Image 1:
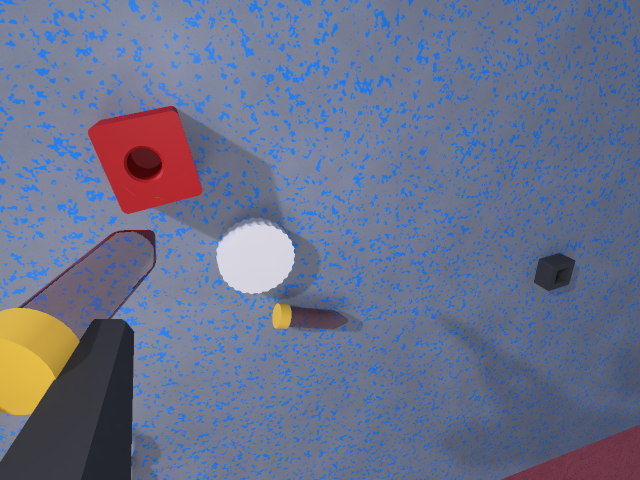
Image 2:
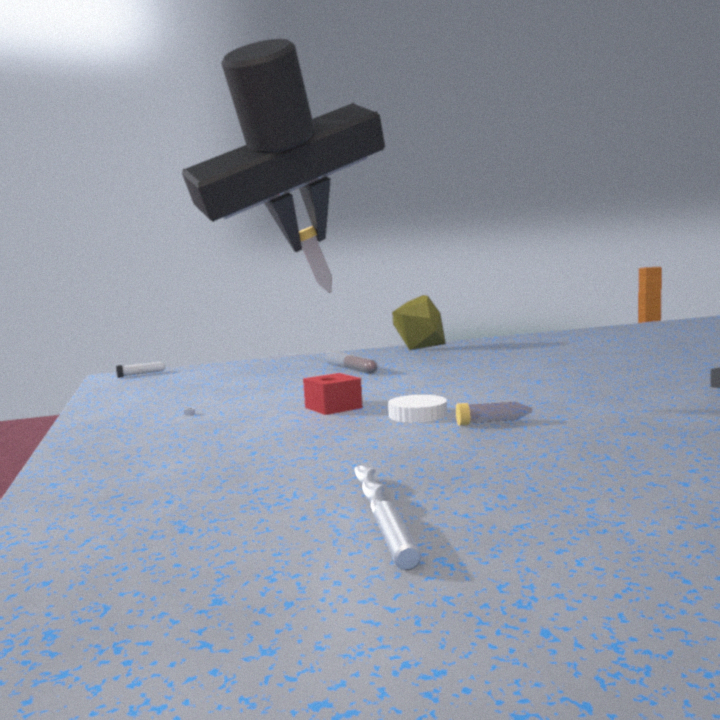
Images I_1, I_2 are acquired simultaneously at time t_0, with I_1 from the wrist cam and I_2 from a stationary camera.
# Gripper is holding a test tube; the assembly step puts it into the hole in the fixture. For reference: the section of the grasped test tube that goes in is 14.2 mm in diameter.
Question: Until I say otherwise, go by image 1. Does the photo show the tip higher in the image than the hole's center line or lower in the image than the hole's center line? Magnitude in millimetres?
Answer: lower, 5 mm
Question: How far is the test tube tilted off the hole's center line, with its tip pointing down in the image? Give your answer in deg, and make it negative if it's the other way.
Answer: 0
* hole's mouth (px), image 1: [144, 164]
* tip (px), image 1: [149, 235]
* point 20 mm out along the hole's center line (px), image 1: [142, 175]
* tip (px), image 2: [330, 292]
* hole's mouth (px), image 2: [329, 378]
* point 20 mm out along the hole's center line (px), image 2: [328, 356]
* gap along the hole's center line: 76 mm
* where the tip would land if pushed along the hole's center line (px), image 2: [335, 378]
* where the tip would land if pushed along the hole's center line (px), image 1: [155, 174]
